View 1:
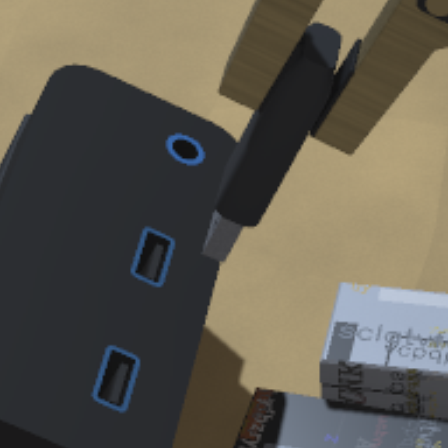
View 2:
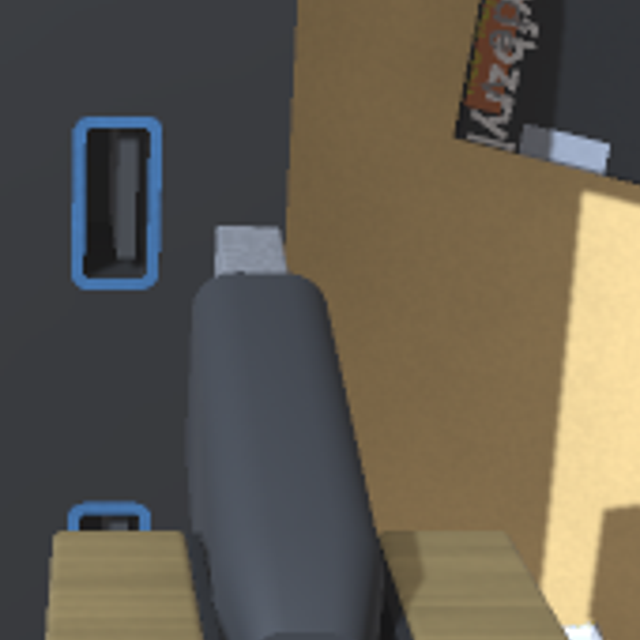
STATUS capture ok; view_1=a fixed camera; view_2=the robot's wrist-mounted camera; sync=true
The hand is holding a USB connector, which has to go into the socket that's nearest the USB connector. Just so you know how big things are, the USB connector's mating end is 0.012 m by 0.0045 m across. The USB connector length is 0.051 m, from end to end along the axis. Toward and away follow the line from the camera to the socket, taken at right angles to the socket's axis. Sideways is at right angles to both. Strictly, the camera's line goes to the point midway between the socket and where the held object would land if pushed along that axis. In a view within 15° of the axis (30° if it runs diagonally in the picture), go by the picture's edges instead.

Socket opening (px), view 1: (153, 257)
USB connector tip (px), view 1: (218, 237)
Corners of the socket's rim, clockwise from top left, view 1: (147, 230), (170, 241), (158, 283), (134, 273)
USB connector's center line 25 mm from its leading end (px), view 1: (267, 147)
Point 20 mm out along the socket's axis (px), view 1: (194, 188)
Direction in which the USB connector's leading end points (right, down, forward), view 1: [-0.35, 0.65, 0.67]
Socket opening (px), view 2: (116, 204)
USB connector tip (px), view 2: (244, 302)
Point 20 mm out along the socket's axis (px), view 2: (134, 307)
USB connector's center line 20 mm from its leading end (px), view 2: (263, 434)
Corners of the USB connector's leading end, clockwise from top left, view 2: (216, 224), (280, 225), (271, 377), (209, 376)
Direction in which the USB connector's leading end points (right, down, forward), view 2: [0.05, -0.41, 0.91]
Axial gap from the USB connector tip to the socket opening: 13.6 mm
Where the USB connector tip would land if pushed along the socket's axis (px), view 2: (224, 232)
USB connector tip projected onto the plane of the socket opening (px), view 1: (190, 283)
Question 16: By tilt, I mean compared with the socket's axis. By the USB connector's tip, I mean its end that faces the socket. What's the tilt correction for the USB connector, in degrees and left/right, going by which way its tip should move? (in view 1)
3° left
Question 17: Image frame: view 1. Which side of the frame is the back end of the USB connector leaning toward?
Left
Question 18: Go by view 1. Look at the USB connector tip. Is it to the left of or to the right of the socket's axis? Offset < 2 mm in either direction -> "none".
Right
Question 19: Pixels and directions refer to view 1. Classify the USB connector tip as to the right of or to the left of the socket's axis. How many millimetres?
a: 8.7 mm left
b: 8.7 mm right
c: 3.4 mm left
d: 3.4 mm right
b
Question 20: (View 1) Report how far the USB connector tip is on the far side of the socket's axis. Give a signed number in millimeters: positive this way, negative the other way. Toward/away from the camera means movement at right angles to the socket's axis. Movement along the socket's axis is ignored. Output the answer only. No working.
-0.8
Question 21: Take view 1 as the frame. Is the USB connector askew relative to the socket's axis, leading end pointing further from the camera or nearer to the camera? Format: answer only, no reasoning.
Further
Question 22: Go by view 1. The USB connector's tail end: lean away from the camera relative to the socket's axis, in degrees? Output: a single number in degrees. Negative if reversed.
-2
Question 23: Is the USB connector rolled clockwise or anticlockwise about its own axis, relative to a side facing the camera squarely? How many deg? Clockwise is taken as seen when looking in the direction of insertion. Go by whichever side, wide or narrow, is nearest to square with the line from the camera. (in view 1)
Anticlockwise, 9 degrees
